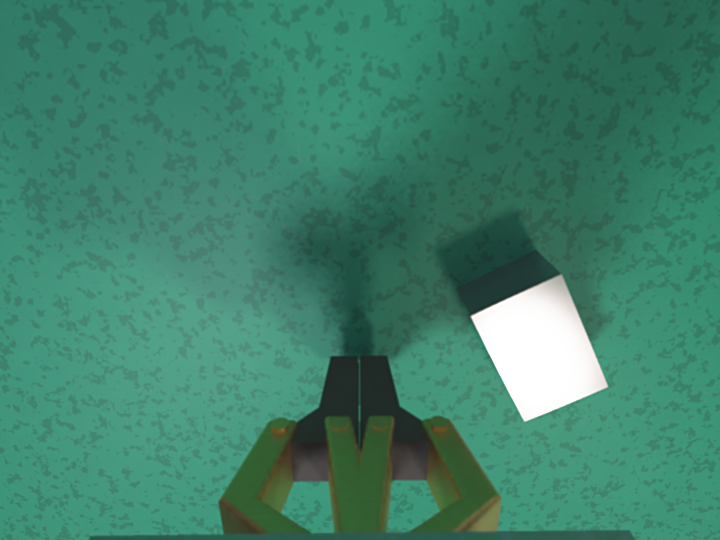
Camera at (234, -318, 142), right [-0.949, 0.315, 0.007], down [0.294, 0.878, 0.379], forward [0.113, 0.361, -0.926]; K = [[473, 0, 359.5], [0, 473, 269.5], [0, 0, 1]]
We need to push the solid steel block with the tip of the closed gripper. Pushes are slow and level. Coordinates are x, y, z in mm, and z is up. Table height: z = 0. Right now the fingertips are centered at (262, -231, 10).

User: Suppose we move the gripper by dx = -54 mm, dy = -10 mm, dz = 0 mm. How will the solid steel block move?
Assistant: It slides, and turns clockwise by about 45° (seen from above).
